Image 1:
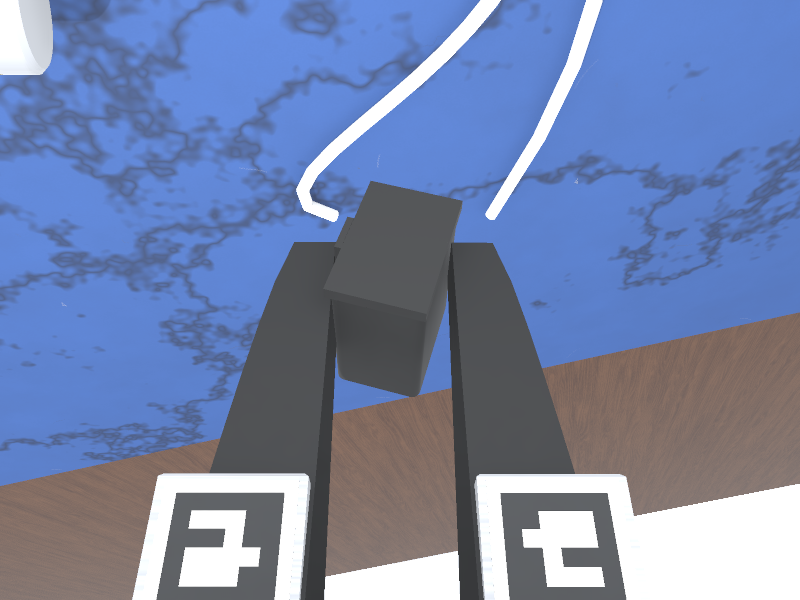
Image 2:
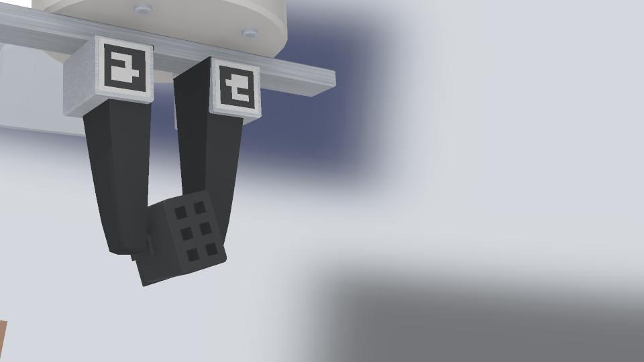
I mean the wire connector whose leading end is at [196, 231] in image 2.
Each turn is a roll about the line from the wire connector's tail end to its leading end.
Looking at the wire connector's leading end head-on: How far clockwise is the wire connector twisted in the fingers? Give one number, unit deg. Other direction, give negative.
-16.0
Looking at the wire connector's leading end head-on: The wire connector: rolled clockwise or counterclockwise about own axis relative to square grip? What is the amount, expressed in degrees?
counterclockwise, 16.0°
